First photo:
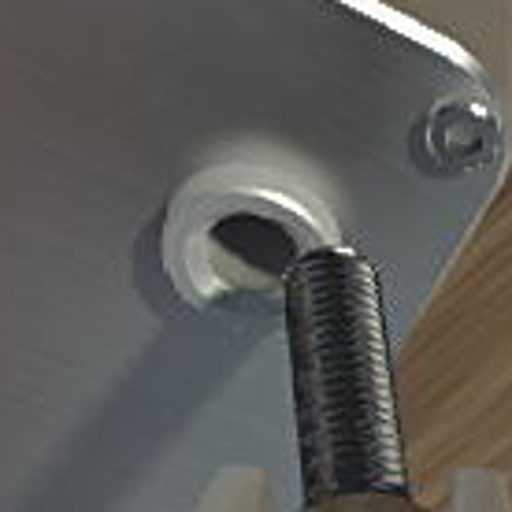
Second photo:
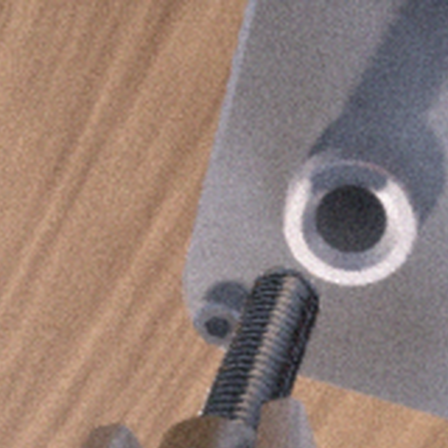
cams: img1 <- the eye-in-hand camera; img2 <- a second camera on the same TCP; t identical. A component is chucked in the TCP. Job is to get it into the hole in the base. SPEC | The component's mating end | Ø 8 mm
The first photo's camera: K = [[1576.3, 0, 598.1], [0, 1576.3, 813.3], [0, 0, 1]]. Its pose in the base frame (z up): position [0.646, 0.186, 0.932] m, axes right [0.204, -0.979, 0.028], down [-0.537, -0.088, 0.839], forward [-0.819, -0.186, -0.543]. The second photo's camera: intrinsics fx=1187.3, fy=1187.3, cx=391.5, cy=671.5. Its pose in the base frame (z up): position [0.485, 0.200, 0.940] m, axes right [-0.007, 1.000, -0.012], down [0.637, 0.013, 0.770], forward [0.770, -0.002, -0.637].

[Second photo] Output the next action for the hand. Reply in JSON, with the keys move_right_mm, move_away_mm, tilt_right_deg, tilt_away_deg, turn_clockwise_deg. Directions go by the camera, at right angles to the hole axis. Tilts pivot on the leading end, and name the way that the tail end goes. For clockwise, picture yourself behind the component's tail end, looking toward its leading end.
{"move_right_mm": 6.3, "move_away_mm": -5.6, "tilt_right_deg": 8, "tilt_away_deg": -1, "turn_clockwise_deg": 0}
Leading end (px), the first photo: [331, 282]
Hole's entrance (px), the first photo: [250, 265]
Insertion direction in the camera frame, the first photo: [-0.03, -0.84, 0.54]
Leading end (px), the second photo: [286, 297]
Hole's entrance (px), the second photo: [350, 226]
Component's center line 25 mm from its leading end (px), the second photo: [231, 441]
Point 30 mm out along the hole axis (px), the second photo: [339, 395]
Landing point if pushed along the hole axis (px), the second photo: [290, 264]
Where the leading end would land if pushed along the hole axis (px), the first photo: [336, 231]
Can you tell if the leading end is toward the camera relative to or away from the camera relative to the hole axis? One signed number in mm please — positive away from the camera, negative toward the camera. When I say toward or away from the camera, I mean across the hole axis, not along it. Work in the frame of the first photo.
-5.1
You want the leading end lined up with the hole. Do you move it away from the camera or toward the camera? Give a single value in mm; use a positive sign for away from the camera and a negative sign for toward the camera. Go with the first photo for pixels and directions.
5.1
